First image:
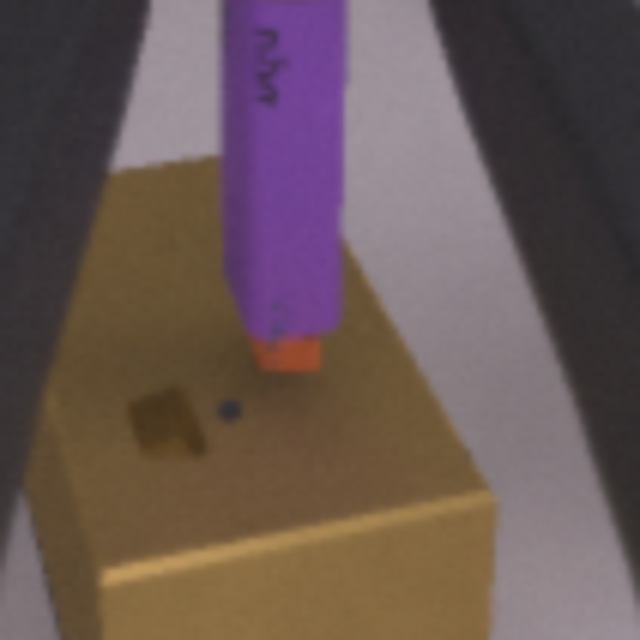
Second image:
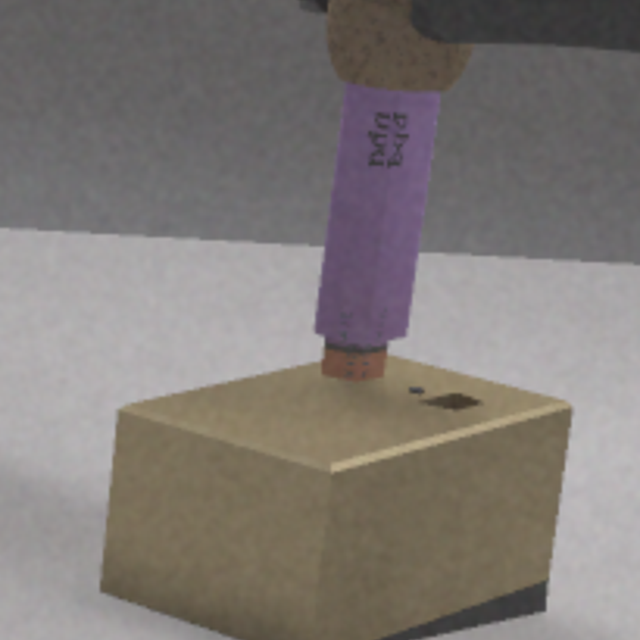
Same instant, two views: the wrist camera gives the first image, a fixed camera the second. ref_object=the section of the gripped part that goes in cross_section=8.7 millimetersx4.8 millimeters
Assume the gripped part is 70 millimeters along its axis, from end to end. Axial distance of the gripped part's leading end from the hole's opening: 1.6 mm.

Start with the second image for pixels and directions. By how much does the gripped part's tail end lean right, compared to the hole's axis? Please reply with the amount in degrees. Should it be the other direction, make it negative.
+1

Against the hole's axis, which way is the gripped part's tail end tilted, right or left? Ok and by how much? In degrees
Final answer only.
1 deg right

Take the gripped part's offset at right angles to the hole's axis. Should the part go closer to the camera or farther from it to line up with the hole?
Closer

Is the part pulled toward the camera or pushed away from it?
pushed

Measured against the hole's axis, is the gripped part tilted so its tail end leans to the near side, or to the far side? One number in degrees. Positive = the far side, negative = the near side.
+1
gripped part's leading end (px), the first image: (279,343)
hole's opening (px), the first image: (165,425)
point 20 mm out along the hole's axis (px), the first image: (159,212)
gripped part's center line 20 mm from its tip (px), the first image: (281,139)
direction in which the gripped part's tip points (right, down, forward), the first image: [0.00, 0.92, 0.40]
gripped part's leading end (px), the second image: (354,375)
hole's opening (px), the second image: (453,401)
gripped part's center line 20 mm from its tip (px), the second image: (376,216)
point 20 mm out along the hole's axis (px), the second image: (474,242)
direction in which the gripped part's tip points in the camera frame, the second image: [-0.09, 0.96, 0.25]
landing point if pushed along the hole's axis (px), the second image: (353,387)
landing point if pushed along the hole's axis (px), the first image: (279,358)

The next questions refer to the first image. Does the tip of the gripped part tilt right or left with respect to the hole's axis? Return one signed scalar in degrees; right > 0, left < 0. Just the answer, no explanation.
0
